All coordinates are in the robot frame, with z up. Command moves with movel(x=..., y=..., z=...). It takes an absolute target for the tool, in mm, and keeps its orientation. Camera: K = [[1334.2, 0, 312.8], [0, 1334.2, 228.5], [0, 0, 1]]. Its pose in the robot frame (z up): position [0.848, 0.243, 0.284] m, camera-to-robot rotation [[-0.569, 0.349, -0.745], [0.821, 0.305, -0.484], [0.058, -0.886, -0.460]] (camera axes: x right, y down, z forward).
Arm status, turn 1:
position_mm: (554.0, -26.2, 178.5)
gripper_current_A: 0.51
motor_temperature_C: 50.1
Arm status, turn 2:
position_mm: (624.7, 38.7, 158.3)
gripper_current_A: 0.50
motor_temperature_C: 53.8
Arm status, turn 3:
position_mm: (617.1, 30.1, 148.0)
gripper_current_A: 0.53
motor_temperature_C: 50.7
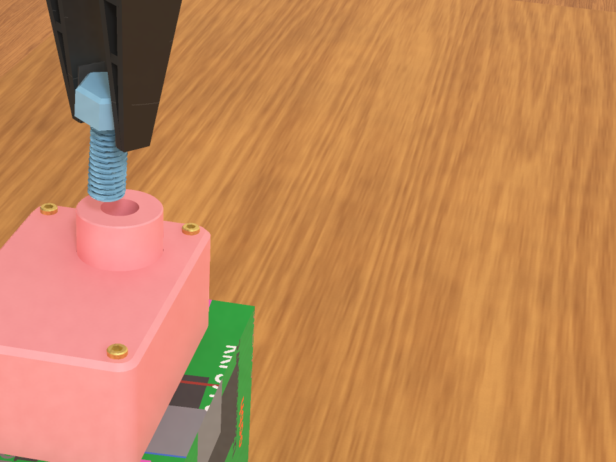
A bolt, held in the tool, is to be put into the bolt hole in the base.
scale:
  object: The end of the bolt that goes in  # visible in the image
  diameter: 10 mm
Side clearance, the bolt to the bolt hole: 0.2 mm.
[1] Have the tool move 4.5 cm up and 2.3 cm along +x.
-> movel(x=640.1, y=30.1, z=193.0)
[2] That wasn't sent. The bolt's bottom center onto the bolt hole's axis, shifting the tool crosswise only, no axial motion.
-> movel(x=609.7, y=28.0, z=148.0)
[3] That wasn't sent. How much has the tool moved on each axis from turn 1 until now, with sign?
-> (63.1, 56.3, -30.5)
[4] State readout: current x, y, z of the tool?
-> (617.1, 30.1, 148.0)
